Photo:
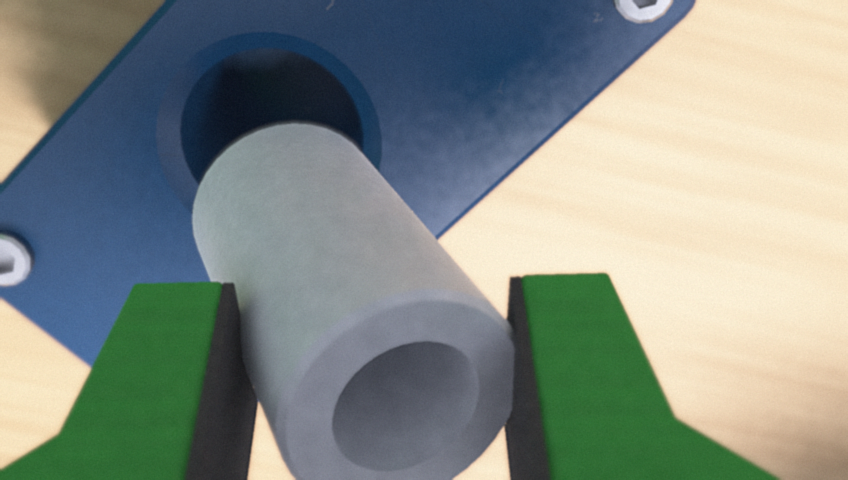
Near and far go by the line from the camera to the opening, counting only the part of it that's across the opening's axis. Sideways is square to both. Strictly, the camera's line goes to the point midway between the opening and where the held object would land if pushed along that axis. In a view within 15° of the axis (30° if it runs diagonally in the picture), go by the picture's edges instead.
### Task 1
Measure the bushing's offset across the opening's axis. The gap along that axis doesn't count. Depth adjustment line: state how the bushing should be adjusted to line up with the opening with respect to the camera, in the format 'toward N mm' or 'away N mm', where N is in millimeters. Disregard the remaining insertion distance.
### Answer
toward 2.0 mm
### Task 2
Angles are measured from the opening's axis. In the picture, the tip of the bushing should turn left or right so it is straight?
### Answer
right
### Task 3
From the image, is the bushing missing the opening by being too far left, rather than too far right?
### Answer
No
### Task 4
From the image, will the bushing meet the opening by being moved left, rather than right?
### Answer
Yes
